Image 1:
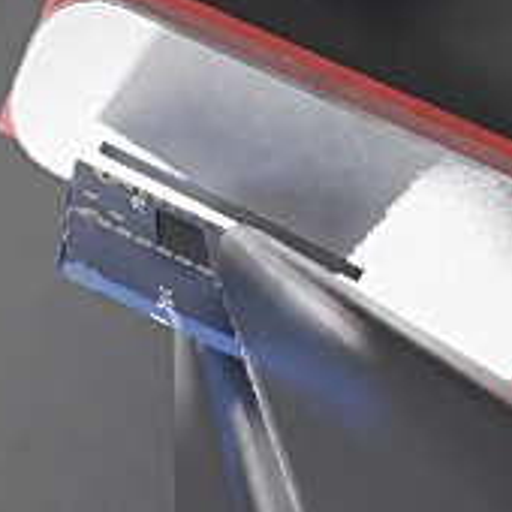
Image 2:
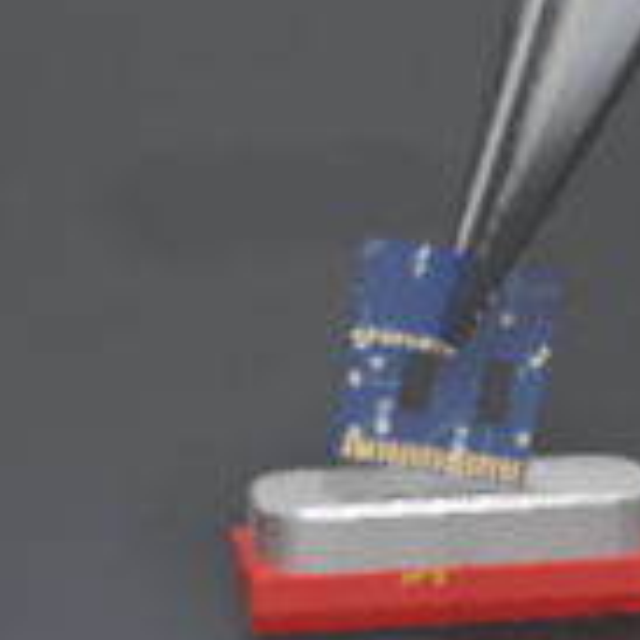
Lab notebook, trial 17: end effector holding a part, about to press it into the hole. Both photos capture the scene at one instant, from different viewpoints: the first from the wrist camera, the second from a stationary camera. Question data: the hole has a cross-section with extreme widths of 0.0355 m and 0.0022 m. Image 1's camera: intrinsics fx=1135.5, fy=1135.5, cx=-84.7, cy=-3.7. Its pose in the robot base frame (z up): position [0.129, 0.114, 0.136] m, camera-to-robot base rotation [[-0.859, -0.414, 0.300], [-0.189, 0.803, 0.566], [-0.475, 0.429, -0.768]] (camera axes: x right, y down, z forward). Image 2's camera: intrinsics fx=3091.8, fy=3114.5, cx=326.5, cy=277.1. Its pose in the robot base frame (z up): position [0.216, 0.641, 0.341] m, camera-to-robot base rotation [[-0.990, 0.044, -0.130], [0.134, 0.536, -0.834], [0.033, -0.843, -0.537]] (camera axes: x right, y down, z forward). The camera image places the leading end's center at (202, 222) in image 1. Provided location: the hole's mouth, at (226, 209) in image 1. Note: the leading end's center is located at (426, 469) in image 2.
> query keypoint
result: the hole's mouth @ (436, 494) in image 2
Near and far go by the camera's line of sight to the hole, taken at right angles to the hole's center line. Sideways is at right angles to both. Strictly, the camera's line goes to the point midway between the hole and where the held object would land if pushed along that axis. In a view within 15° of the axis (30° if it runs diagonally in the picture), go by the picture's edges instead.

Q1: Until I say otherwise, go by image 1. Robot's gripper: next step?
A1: Tilt the part's rear end 11 degrees left and 7 degrees farther from the camera, pivoting on its leading end. Shift the part 1.9 mm right and 1.3 mm closer to the camera. Then slide it straight in.
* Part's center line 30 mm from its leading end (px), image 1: (227, 314)
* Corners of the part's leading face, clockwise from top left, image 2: (328, 454), (522, 483), (524, 485), (329, 455)
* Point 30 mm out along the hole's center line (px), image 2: (435, 327)
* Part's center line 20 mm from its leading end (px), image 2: (445, 357)
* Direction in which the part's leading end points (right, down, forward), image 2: [-0.17, 0.98, 0.08]
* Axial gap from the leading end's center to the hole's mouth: 4.9 mm
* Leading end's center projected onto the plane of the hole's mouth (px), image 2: (426, 497)
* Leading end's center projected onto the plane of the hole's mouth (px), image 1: (208, 210)
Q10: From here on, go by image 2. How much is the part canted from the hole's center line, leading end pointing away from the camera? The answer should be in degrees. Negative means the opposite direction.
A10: -9
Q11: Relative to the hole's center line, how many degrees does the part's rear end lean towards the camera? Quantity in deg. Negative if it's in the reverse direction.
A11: -9
